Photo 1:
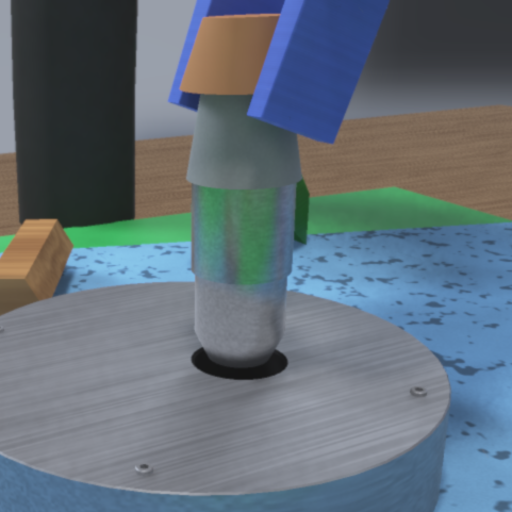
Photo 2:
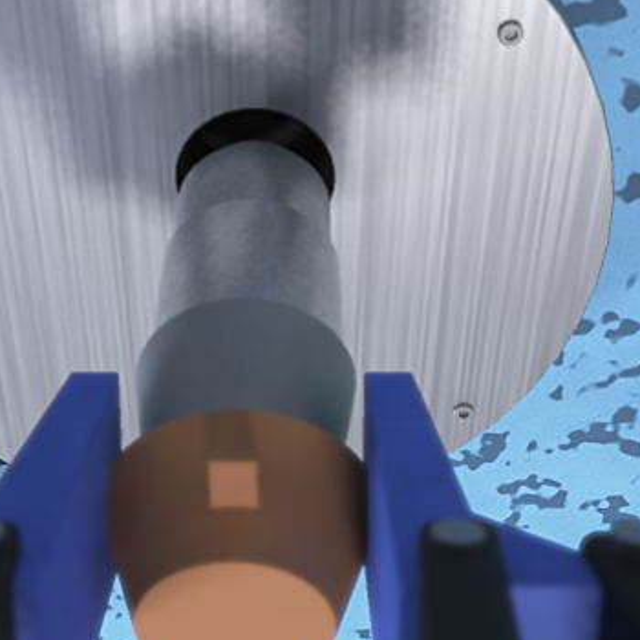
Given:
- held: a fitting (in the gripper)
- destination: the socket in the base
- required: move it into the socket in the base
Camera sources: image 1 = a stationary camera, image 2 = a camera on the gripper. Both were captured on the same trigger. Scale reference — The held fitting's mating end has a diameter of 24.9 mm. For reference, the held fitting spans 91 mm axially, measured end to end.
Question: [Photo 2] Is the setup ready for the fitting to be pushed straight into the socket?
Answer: Yes. It's lined up and straight, so push it straight in.
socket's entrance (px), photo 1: [239, 359]
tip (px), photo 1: [238, 355]
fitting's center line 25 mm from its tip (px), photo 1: [240, 271]
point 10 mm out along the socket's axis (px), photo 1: [240, 327]
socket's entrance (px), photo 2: [255, 178]
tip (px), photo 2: [255, 184]
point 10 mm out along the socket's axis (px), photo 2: [254, 211]
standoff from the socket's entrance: 1.4 mm
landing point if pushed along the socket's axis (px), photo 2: [255, 180]
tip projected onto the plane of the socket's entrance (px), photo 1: [238, 359]
